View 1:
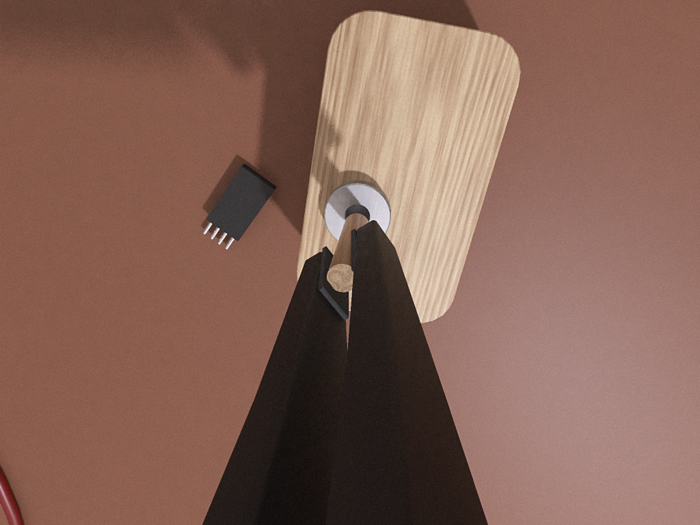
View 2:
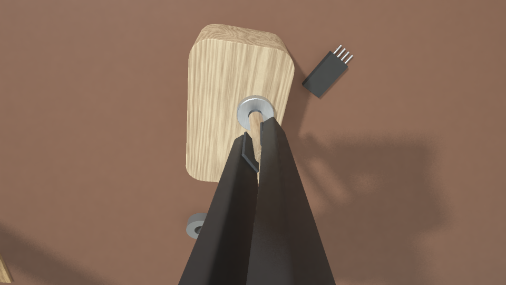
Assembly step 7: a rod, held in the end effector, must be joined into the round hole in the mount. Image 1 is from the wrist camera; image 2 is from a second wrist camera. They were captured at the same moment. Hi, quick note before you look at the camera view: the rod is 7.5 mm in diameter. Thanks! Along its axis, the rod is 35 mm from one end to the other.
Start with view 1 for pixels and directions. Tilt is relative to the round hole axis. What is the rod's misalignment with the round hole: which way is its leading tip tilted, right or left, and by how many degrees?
Right, 2 degrees
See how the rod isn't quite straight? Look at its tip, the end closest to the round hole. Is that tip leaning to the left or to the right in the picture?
Right
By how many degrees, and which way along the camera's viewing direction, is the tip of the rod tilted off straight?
2° toward the camera
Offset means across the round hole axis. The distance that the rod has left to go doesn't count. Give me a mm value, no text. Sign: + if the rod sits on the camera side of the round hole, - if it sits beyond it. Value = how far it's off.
-1.2
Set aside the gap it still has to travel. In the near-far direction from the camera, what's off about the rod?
It's too far from the camera.
